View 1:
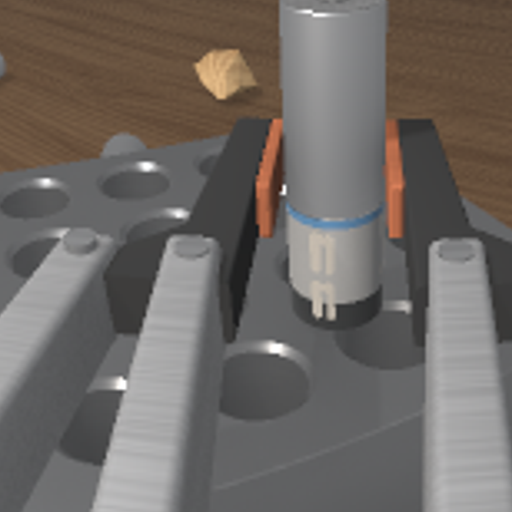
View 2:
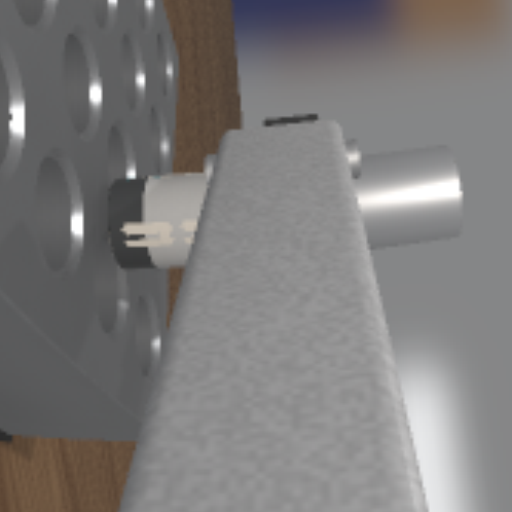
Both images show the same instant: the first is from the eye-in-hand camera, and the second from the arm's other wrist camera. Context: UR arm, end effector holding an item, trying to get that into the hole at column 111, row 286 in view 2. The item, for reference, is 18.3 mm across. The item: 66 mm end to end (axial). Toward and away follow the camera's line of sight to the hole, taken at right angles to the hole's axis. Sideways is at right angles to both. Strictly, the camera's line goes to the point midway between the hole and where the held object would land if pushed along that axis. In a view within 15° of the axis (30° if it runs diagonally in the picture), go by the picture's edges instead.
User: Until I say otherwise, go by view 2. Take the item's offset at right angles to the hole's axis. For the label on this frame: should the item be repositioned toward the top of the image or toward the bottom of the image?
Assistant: Bottom
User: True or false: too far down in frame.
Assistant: False
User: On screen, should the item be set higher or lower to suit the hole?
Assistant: lower
